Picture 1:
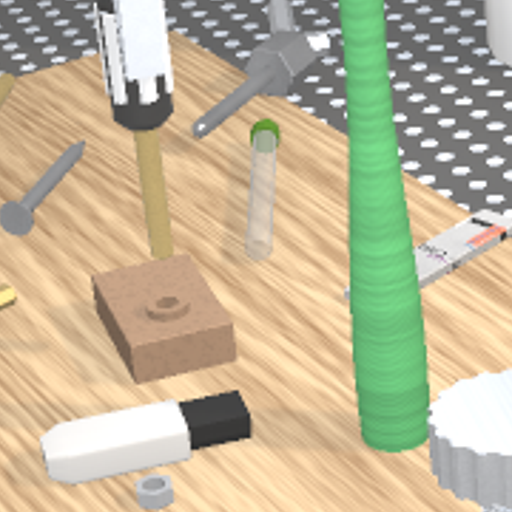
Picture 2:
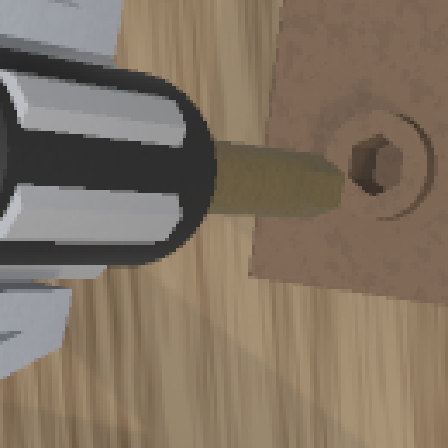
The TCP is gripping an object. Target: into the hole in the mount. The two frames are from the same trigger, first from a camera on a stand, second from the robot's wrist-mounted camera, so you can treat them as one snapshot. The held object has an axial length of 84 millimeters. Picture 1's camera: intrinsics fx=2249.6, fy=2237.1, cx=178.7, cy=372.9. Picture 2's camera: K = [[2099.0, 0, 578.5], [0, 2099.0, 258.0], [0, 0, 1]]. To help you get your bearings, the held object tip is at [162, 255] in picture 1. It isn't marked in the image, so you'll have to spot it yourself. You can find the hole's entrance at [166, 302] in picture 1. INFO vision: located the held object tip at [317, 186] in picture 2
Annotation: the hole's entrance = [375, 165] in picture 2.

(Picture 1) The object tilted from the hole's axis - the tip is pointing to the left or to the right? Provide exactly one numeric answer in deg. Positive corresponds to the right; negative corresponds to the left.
0

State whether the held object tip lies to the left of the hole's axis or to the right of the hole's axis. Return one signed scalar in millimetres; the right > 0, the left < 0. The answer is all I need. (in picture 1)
0.6

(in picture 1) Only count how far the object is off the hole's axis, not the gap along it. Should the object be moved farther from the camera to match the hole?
Yes

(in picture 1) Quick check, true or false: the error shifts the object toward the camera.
True
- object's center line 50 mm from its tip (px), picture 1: [141, 98]
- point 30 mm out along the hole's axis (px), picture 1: [154, 212]
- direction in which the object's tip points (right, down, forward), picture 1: [0.12, 0.86, 0.50]
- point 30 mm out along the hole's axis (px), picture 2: [275, 152]
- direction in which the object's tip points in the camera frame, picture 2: [0.25, 0.00, 0.97]
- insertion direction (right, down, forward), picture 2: [0.25, 0.00, 0.97]
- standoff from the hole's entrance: 17.3 mm
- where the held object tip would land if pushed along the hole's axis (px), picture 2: [372, 191]
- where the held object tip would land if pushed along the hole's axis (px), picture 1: [169, 306]
